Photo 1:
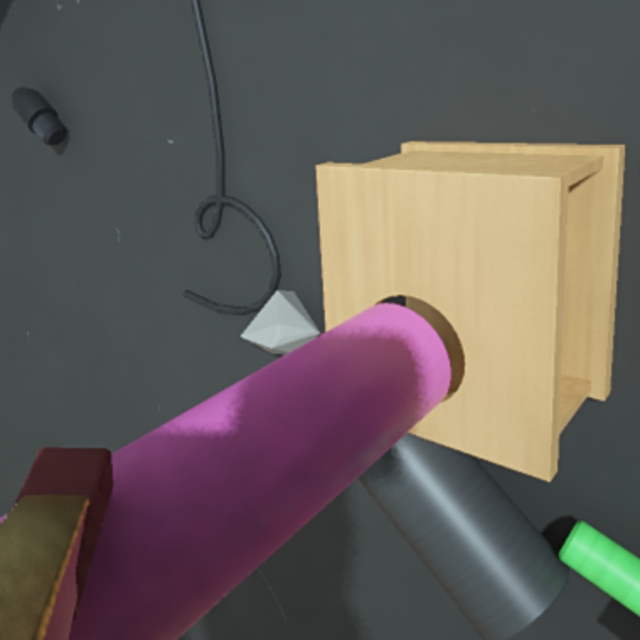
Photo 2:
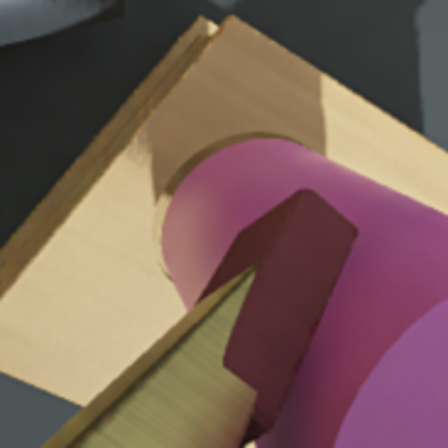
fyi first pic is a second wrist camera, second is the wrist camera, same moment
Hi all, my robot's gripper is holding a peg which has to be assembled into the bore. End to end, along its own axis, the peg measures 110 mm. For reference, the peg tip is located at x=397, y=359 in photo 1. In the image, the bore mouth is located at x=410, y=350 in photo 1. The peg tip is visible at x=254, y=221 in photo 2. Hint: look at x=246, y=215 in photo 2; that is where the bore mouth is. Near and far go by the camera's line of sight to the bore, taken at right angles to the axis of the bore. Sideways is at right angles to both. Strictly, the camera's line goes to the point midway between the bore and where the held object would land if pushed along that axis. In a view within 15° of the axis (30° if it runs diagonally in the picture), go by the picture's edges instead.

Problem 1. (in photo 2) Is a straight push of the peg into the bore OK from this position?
Yes. It's lined up and straight, so guide it straight in.
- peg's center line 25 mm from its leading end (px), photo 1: x=335, y=402
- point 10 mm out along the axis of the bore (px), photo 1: x=389, y=365
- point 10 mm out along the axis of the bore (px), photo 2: x=256, y=224
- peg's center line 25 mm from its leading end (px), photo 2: x=284, y=249
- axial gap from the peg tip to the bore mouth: 6.5 mm
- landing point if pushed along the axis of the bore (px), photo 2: x=248, y=215
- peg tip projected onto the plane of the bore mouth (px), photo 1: x=410, y=349
